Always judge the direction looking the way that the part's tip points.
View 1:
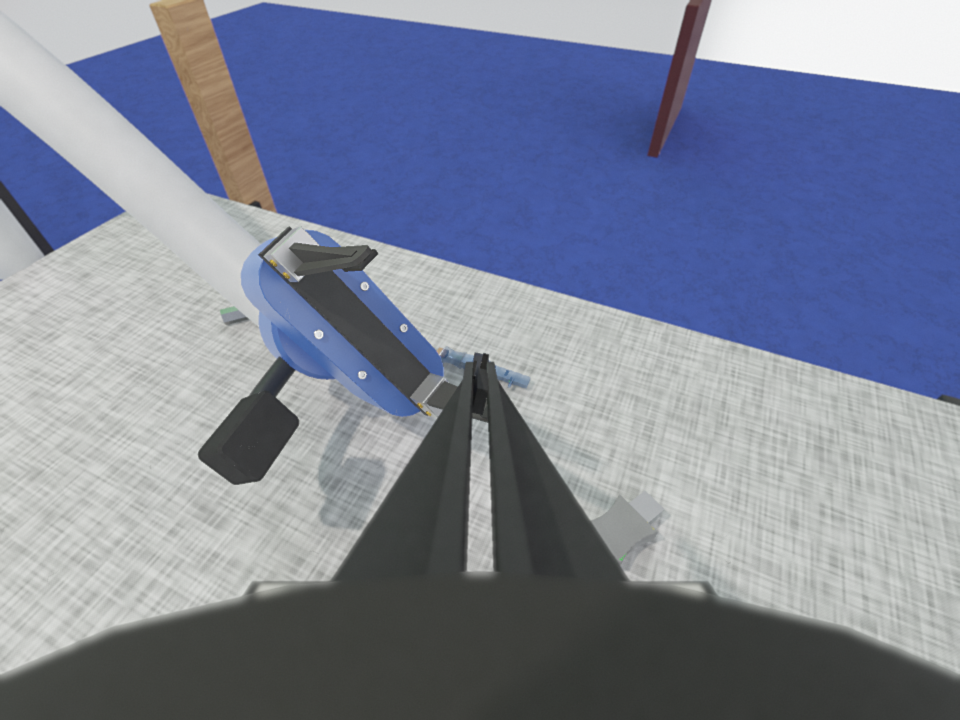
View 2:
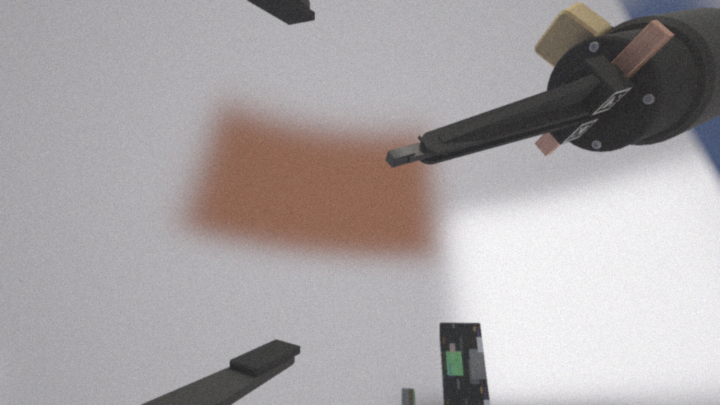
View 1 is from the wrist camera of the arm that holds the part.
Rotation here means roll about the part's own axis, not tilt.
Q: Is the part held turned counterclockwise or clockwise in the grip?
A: Clockwise

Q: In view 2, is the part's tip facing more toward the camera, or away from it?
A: Toward

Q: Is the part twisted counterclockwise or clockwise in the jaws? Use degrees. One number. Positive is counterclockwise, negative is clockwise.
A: -12

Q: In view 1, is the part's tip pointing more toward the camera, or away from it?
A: Away
